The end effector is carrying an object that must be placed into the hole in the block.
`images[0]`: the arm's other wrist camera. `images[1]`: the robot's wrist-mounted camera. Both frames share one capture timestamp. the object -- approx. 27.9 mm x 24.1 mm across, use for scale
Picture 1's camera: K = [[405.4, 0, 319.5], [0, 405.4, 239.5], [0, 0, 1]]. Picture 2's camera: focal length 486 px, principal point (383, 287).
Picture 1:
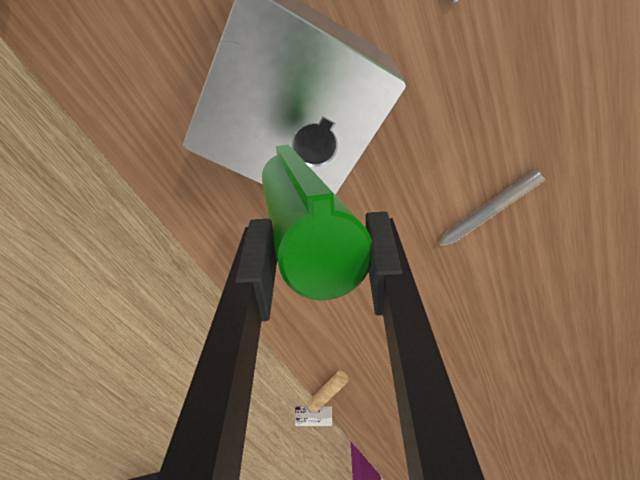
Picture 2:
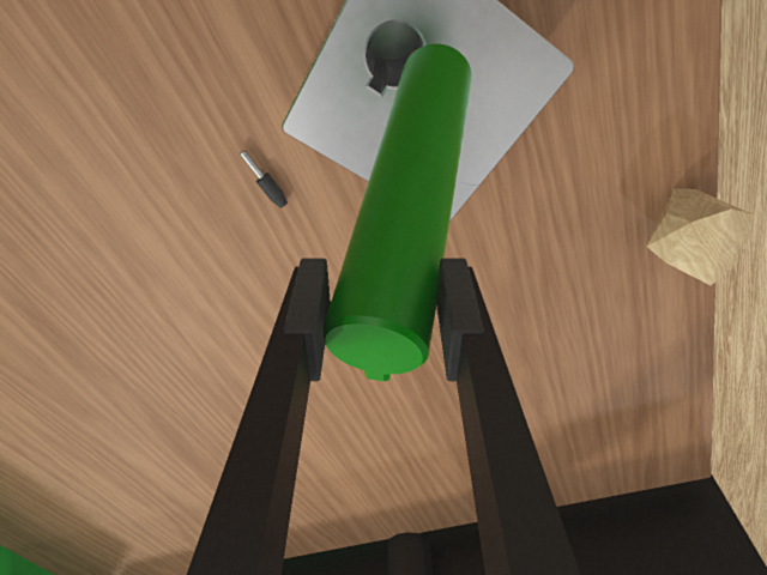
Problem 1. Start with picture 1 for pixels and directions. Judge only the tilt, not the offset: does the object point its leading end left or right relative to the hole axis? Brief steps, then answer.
Leading end at (286, 177)
50 mm back along its center line: (298, 201)
If it were straight, that would be at (277, 237)
The difference has a component of 17.6 px right
At about 2.57 px/mm, that's 17.6 / 2.57 = 6.8 mm
Its tail end leans asin(6.8 / 50) = 8° that way, so its leading end points left
=> Left

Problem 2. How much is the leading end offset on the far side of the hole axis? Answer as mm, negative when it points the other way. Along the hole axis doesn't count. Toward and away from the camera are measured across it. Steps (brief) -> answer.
Leading end at (286, 177), hole at (314, 145)
Gap along the axis ≈ 34.4 mm
Pushed straight in, it lands at (290, 148)
Its miss has a component of 5.0 px away from the camera
Scale that way ≈ 1.66 px/mm
Offset = 5.0 / 1.66 = 3.0 mm
=> 3.0

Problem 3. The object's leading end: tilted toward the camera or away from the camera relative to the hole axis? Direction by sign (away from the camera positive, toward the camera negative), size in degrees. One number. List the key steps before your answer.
Leading end at (286, 177)
50 mm back along its center line: (298, 201)
If it were straight, that would be at (277, 237)
The difference has a component of 33.6 px toward the camera
At about 2.11 px/mm, that's 33.6 / 2.11 = 15.9 mm
Its tail end leans asin(15.9 / 50) = 19° that way, so its leading end points away from the camera
=> 19

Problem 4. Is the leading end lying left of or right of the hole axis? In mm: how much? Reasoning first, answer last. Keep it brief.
Leading end at (286, 177), hole at (314, 145)
Gap along the axis ≈ 34.4 mm
Pushed straight in, it lands at (290, 148)
Its miss has a component of 24.2 px left
Scale that way ≈ 1.78 px/mm
Offset = 24.2 / 1.78 = 13.6 mm
=> Left, 13.6 mm

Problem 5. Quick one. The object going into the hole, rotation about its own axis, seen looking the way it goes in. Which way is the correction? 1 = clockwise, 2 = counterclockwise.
1

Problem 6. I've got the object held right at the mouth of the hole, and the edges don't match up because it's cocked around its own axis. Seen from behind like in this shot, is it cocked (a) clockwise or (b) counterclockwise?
b
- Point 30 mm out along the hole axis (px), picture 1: (314, 170)
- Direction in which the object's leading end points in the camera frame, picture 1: [-0.17, -0.32, 0.93]
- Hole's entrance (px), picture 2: (395, 56)
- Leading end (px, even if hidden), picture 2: (437, 76)
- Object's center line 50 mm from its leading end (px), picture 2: (415, 170)
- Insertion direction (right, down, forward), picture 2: [0.00, -0.60, 0.80]
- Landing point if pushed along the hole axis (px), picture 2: (429, 54)

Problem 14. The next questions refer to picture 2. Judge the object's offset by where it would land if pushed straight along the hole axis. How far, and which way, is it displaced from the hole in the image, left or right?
14.0 mm right

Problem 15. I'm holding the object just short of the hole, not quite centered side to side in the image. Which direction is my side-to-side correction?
Leftward.
